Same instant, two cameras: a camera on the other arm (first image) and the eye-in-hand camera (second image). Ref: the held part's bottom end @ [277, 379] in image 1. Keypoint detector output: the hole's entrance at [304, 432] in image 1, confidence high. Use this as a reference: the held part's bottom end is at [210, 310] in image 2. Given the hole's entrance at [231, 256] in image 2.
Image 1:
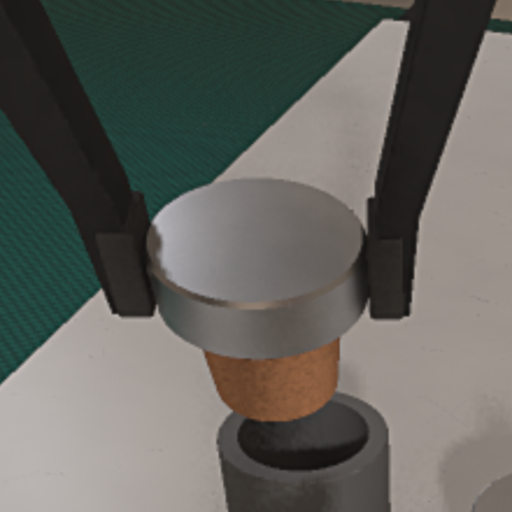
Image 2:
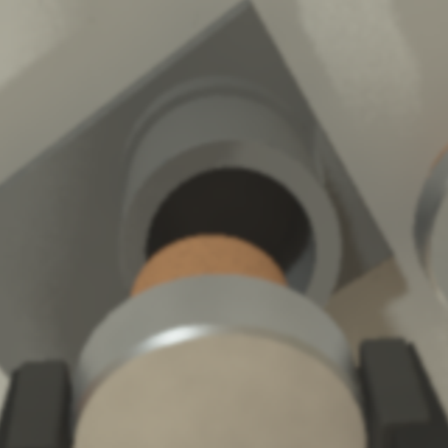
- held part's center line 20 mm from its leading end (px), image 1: [268, 314]
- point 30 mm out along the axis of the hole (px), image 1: [294, 329]
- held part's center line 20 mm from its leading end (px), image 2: [215, 376]
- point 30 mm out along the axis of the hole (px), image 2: [239, 314]
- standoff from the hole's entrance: 18 mm
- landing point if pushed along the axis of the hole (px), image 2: [207, 276]
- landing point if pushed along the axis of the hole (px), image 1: [284, 440]
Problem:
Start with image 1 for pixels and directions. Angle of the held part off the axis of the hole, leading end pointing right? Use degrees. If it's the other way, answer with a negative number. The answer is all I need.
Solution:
2
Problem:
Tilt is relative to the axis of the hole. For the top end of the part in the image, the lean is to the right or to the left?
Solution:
left
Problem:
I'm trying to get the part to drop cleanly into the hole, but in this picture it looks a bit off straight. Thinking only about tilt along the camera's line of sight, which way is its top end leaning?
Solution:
Toward the camera
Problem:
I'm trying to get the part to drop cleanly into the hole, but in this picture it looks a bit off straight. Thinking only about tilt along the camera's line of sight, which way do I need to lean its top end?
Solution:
Away from the camera
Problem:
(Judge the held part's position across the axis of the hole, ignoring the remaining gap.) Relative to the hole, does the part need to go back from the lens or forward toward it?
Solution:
Back from the lens, 3 mm.
